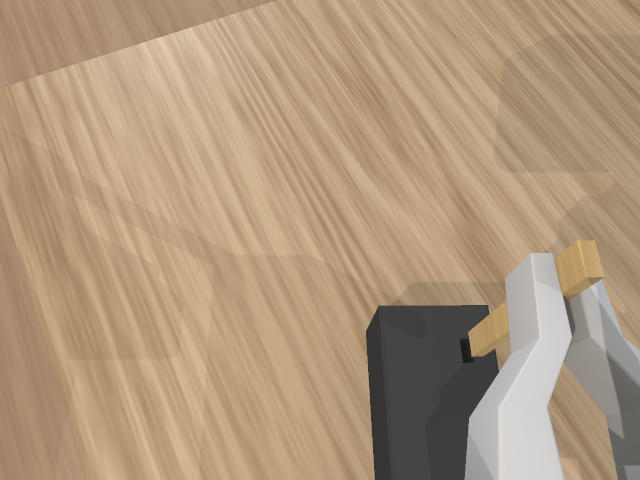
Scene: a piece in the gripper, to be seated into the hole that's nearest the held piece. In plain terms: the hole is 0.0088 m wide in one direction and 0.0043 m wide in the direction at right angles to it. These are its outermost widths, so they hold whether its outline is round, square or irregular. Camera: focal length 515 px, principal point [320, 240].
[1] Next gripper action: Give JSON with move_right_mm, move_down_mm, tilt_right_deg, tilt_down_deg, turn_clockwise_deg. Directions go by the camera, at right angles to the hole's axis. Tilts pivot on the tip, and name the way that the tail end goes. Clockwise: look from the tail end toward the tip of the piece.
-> {"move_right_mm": 0.0, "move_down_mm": 0.1, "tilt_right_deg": 0, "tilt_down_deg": 0, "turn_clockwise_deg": 0}
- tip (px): [475, 344]
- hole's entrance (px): [467, 350]
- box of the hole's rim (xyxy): [460, 338, 474, 362]
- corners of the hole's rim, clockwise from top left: [460, 338], [471, 338], [474, 362], [463, 362]
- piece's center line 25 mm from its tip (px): [501, 324]
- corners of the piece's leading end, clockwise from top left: [468, 332], [479, 332], [483, 356], [471, 356]
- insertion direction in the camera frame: [-0.05, 0.42, 0.91]
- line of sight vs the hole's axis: 23 degrees
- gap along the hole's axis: 9 mm
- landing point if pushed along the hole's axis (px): [467, 350]
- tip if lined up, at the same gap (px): [475, 344]
